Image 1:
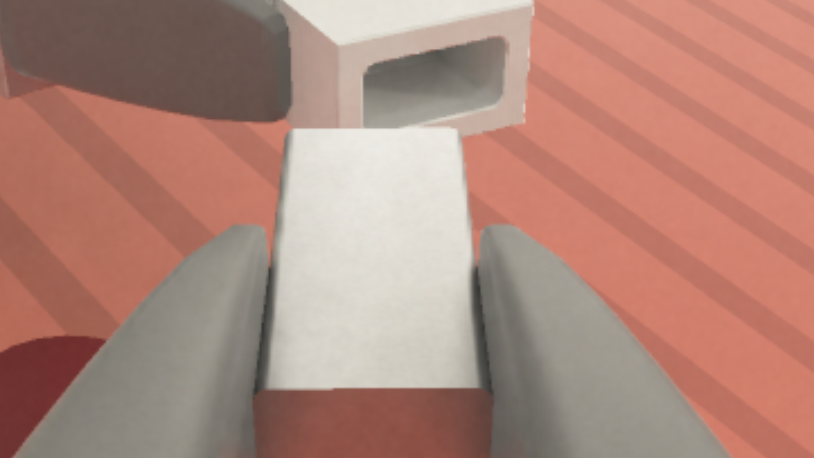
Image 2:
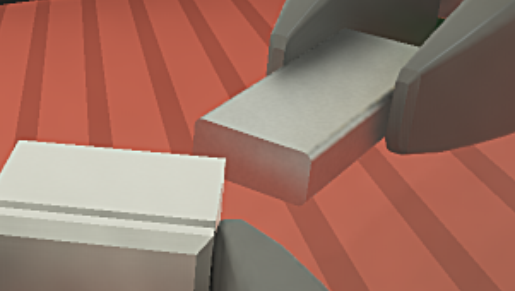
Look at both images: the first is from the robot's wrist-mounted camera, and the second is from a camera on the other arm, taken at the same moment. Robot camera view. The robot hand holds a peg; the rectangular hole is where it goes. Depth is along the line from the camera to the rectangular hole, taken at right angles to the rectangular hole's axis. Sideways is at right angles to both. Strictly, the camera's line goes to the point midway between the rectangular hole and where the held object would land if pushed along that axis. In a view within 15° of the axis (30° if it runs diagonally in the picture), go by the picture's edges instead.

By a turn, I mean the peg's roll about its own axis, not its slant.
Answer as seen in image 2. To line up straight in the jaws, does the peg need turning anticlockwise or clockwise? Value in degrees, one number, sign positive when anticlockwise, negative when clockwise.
0

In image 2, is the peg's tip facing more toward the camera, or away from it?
Toward
